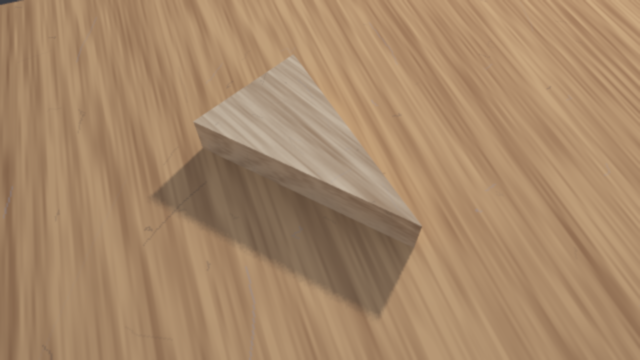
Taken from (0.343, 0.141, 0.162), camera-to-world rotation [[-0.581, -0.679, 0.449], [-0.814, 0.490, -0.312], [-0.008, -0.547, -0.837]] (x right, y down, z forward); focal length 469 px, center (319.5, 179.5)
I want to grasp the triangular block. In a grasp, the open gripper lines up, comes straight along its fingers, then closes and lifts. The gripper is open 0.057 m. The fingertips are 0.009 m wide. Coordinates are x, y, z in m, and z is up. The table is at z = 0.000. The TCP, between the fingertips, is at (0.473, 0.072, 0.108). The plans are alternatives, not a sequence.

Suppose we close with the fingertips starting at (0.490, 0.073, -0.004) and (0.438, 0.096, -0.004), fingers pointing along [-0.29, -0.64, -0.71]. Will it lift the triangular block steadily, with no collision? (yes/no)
no

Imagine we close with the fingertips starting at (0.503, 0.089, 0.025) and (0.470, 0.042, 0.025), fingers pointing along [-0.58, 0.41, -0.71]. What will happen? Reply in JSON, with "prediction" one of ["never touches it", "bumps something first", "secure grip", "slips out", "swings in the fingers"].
{"prediction": "never touches it"}

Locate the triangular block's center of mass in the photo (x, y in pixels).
(298, 140)

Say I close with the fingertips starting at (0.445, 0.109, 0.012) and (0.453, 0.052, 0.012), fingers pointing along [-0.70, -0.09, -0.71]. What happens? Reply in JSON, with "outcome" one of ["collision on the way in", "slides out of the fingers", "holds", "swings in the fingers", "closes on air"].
{"outcome": "holds"}
